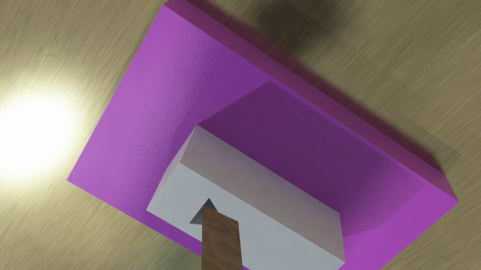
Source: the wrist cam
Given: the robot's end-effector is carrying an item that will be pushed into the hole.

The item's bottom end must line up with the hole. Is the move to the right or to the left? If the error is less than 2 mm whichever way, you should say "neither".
left

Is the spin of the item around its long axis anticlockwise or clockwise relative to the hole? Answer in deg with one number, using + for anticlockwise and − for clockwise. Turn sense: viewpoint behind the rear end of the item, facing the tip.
31

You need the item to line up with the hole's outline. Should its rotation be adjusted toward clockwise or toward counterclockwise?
It should be adjusted toward clockwise.

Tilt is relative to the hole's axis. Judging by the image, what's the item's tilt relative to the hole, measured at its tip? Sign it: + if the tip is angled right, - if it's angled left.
-10°

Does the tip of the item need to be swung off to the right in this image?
Yes.

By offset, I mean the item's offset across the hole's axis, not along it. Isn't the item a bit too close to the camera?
Yes

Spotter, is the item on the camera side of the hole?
Yes

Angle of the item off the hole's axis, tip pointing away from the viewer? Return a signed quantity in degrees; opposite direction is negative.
4

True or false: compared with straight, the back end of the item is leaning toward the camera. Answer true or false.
true
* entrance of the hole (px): [208, 216]
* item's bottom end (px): [214, 221]
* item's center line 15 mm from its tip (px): [215, 248]
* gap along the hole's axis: 0.0128 m
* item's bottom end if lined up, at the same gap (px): [202, 237]
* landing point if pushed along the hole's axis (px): [219, 201]
